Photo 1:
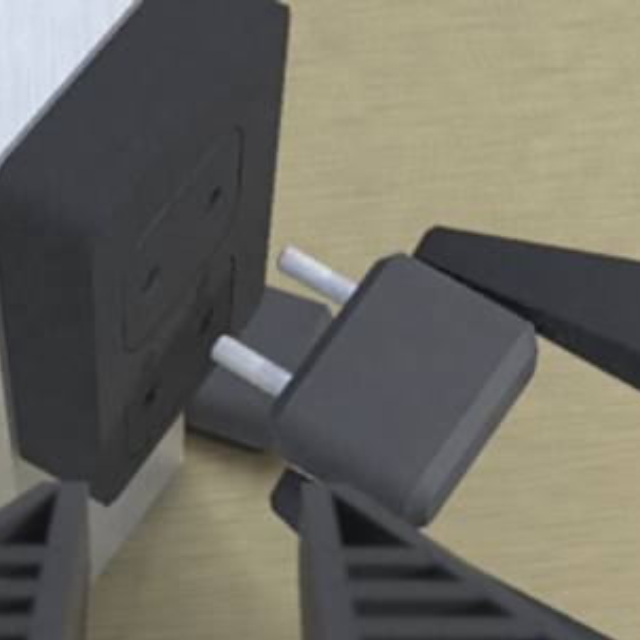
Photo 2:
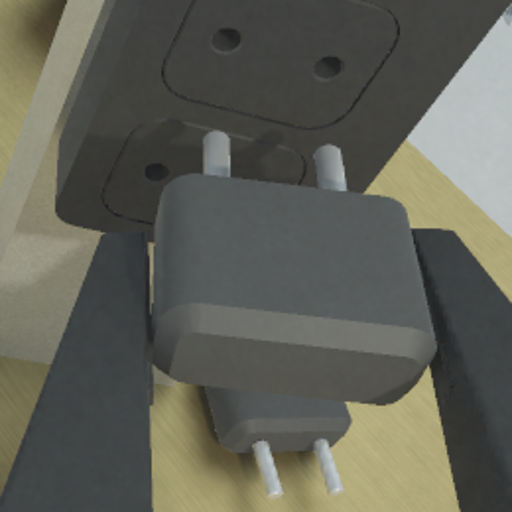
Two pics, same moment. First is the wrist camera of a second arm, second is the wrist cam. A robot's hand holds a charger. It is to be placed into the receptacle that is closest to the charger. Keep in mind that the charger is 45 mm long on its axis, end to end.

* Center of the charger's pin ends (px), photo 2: (271, 145)
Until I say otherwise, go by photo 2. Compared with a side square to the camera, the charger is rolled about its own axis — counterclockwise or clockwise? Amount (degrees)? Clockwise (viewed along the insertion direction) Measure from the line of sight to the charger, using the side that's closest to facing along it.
Clockwise, 17.0°
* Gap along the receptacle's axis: 1.20 cm
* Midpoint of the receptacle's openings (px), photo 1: (183, 241)
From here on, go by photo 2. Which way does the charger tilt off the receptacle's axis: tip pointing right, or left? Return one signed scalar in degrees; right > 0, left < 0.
2.6
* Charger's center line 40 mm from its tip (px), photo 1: (455, 421)
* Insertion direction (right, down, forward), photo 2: [0.00, -0.73, 0.68]
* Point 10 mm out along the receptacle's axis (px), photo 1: (236, 268)
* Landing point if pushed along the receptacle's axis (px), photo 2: (264, 98)
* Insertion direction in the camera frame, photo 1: [-0.85, -0.48, 0.23]
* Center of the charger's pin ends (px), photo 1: (249, 301)
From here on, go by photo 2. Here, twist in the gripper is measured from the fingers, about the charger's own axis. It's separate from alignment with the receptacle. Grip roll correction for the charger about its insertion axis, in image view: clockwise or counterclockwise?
counterclockwise
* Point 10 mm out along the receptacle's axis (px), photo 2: (285, 94)
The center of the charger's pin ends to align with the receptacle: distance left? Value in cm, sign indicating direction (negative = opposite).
-0.36
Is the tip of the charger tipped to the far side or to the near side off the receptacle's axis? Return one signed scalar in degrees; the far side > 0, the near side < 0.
2.8
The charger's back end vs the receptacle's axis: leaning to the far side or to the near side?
Near side
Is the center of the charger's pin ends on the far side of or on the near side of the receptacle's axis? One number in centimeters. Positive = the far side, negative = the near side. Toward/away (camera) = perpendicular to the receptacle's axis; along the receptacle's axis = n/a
0.91
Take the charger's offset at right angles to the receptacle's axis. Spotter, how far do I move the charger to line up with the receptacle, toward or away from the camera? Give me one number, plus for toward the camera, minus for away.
+9.1 mm
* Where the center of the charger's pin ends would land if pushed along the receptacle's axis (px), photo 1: (188, 269)
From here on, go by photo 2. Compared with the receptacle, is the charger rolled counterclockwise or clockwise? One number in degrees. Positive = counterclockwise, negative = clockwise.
12.0
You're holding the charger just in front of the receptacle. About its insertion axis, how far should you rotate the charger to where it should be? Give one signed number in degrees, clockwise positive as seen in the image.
+12.0°
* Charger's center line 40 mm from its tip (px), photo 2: (289, 339)
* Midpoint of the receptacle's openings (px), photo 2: (278, 55)
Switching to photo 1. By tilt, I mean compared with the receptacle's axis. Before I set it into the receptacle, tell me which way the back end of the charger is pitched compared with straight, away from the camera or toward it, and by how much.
Toward the camera by 2.8°
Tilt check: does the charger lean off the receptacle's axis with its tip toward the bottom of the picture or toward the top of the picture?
Up
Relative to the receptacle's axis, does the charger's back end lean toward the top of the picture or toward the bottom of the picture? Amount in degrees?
Down, 2.6°
